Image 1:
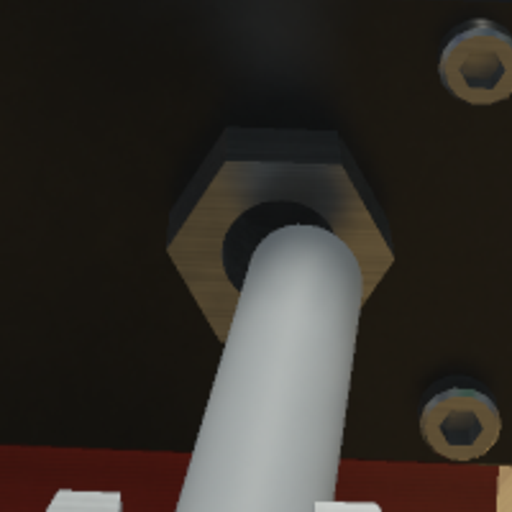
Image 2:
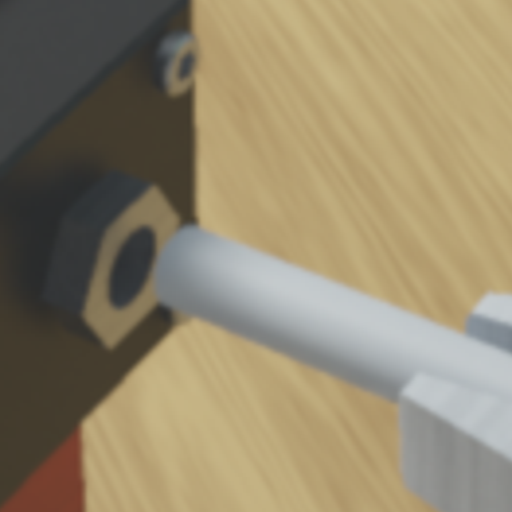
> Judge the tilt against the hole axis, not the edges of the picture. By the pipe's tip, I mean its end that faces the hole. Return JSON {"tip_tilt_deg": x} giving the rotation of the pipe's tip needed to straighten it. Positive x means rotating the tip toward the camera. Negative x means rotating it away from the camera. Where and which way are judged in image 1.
{"tip_tilt_deg": 8}
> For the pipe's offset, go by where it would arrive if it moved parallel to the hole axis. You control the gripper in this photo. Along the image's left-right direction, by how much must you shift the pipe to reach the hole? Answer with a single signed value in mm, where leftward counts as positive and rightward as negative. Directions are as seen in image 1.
+1.8 mm
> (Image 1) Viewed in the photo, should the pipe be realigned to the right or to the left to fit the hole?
Left
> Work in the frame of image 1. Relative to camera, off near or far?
Near
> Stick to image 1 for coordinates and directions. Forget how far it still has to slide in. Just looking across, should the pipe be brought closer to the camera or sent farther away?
farther away
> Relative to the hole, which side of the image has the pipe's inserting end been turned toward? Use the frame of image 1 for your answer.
Right
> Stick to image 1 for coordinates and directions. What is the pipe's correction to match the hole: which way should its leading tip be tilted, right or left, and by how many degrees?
Left, 8 degrees
